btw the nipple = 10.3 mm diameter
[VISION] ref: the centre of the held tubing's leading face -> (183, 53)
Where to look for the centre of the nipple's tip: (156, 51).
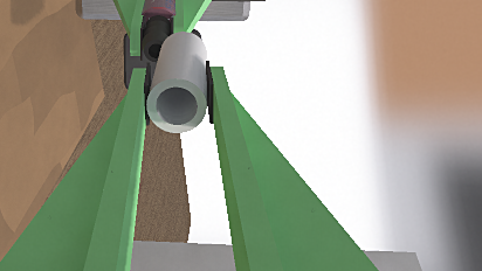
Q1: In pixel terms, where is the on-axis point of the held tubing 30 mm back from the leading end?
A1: (178, 92)
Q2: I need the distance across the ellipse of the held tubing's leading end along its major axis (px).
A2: 47 px
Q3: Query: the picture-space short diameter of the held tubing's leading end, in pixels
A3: 43 px
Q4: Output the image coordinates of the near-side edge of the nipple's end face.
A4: (156, 39)
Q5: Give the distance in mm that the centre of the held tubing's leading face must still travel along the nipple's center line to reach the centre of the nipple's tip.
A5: 1.3 mm
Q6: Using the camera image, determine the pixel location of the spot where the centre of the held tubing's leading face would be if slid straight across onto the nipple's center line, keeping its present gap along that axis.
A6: (155, 52)
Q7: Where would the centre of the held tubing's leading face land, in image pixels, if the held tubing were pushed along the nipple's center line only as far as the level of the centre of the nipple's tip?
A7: (183, 52)
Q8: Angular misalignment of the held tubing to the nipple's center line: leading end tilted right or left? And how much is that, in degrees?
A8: right, 4 degrees
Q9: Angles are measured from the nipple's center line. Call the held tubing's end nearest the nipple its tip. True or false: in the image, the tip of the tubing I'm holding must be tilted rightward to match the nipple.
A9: False
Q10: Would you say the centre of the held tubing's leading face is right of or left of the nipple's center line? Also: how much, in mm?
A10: right, 9.2 mm
